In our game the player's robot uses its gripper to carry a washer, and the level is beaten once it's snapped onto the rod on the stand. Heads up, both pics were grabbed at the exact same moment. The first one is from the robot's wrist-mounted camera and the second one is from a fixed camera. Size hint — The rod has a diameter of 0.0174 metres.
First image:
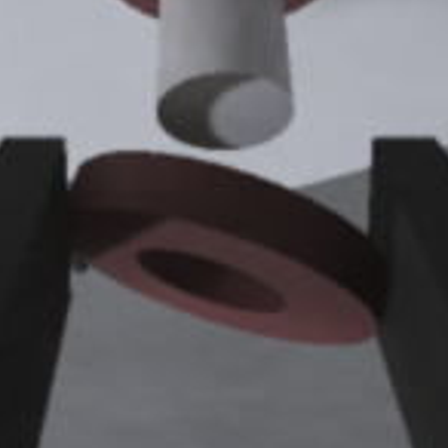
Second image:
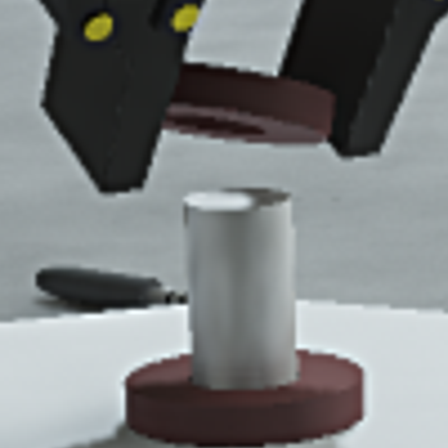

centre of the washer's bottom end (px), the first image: (226, 226)
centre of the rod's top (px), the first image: (225, 113)
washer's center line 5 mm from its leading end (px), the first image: (214, 266)
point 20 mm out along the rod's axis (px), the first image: (230, 268)
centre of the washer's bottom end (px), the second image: (209, 123)
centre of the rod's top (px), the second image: (237, 198)
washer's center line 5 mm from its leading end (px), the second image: (214, 93)
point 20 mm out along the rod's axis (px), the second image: (232, 75)
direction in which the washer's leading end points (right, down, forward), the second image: [-0.14, 0.99, -0.05]
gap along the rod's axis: 11.2 mm
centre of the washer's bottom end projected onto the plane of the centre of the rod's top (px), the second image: (212, 191)
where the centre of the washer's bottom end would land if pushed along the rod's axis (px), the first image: (223, 146)

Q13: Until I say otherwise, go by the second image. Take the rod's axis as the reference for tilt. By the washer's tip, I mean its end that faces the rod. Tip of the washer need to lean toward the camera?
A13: No

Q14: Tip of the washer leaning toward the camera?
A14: Yes

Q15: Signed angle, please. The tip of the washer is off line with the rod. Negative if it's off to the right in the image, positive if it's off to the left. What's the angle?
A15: 10°

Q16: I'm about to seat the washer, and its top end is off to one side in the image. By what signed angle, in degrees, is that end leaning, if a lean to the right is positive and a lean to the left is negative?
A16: 10°

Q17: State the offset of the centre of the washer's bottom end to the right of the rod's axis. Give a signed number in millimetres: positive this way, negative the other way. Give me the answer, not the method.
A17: -4.0

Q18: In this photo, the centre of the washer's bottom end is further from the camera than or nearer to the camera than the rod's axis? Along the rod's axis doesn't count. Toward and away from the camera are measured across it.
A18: further

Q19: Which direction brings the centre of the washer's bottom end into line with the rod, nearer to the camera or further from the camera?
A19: nearer
